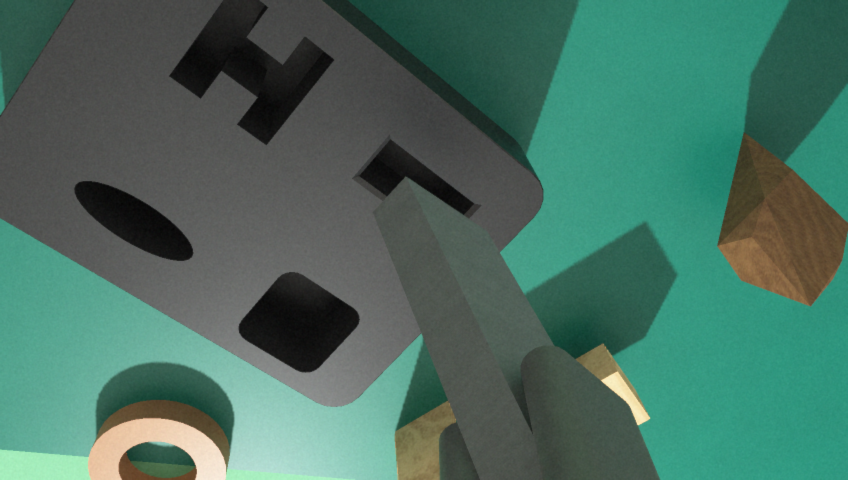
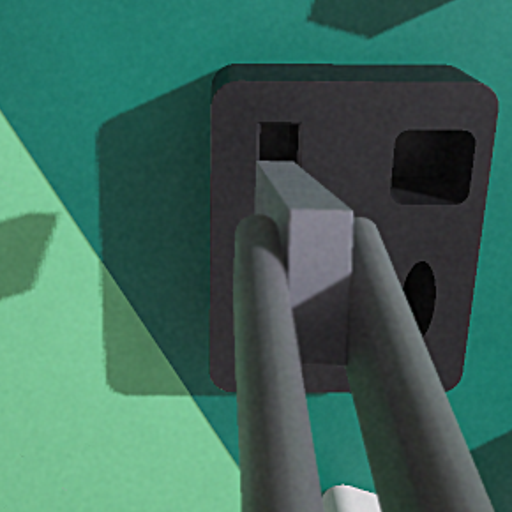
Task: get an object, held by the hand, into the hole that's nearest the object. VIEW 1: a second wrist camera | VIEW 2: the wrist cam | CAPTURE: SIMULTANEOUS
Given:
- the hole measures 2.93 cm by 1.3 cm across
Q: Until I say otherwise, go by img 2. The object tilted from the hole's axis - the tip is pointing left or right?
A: left
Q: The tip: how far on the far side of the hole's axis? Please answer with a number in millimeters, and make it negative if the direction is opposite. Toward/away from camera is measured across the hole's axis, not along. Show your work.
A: Img 2: tip at (273, 206), hole at (278, 167)
Img 1: tip at (431, 221), hole at (418, 192)
Let g be the gap along the axis, d the offset away from img 2's camera, and s the offset to the right in img 2
s ≈ -4.5 mm
In img 2 it looks 11.1 mm out along the axis: 0.38 g + 0.93 d + 0.03 s = 11.1
In img 1 it looks 7.2 mm out along the axis: 0.41 g - 0.54 d + 0.74 s = 7.2
Solving: g = 27.0 mm, d = 1.0 mm
So: 1.0
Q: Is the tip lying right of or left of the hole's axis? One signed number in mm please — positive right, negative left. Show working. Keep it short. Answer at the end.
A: Tip at (273, 206), hole at (278, 167)
Gap along the axis ≈ 27.0 mm
Pushed straight in, it lands at (266, 172)
Its miss has a component of 13.3 px left
Scale that way ≈ 2.95 px/mm
Offset = 13.3 / 2.95 = 4.5 mm
So: -4.5
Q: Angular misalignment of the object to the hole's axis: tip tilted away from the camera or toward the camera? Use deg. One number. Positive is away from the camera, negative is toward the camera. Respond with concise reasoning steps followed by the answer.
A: Tip at (273, 206)
50 mm back along its center line: (296, 247)
If it were straight, that would be at (293, 302)
The difference has a component of 49.2 px toward the camera
At about 3.99 px/mm, that's 49.2 / 3.99 = 12.3 mm
Its back end leans asin(12.3 / 50) = 14° that way, so its tip points away from the camera
So: 14
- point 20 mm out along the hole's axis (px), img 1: (424, 225)
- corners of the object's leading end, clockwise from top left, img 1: (405, 175), (486, 230), (455, 262), (372, 211)
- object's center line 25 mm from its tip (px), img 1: (466, 290)
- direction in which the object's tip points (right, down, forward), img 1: [-0.28, -0.59, 0.76]
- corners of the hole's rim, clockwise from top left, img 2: (260, 125), (299, 126), (295, 206), (258, 206)
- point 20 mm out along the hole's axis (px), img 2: (284, 190)
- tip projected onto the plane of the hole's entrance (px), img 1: (421, 176)
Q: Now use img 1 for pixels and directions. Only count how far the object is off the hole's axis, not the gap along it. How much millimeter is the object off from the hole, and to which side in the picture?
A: 1.8 mm to the right
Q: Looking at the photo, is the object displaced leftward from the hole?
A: No
